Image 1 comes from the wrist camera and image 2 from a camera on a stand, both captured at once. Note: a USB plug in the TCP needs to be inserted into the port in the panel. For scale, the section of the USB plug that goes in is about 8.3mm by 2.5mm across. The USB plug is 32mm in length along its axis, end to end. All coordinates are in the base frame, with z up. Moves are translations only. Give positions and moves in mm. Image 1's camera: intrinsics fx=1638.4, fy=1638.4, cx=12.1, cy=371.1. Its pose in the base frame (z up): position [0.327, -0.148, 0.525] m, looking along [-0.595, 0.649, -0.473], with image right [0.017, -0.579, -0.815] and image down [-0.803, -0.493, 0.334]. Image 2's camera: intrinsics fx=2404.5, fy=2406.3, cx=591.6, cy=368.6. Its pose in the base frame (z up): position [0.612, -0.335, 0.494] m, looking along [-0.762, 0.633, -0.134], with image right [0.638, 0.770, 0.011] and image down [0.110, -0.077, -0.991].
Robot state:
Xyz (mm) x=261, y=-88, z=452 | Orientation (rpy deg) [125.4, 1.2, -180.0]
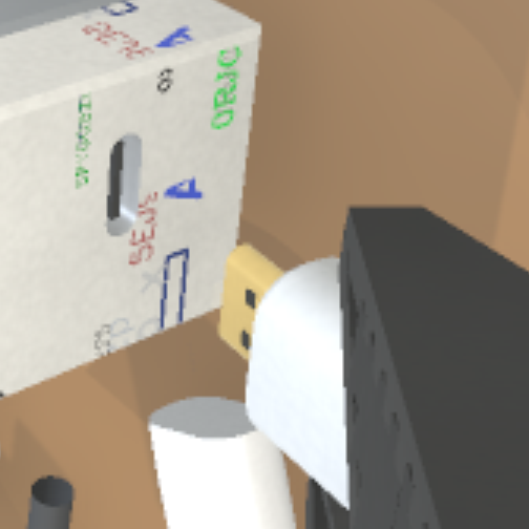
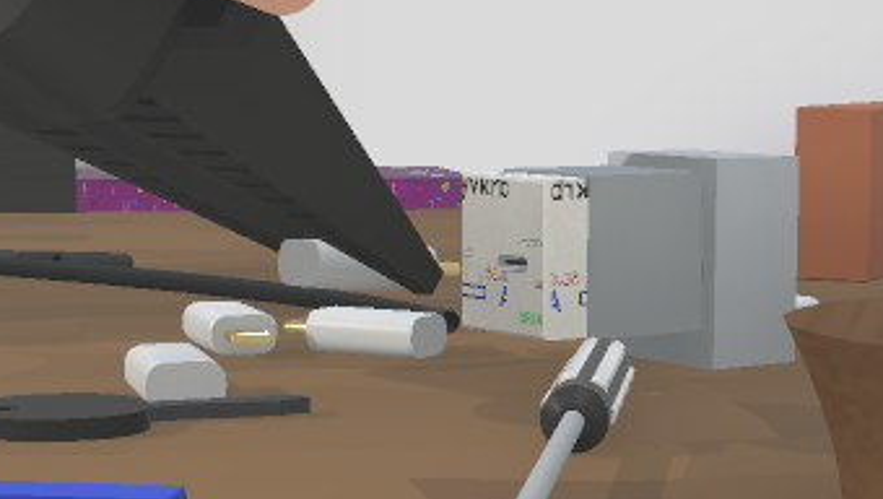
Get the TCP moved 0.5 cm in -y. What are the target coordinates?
x=261, y=-93, z=452
